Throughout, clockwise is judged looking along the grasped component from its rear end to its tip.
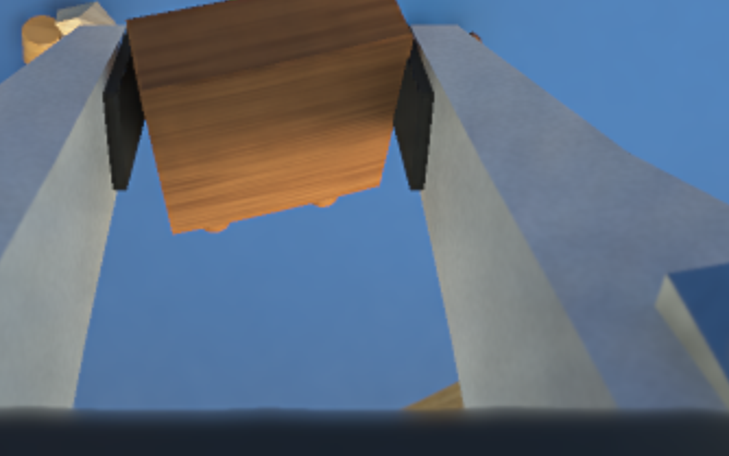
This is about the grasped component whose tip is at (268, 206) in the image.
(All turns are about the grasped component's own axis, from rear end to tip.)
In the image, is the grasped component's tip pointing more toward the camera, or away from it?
away
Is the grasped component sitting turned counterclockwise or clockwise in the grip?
counterclockwise
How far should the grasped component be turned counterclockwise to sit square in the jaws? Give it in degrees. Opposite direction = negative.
-15
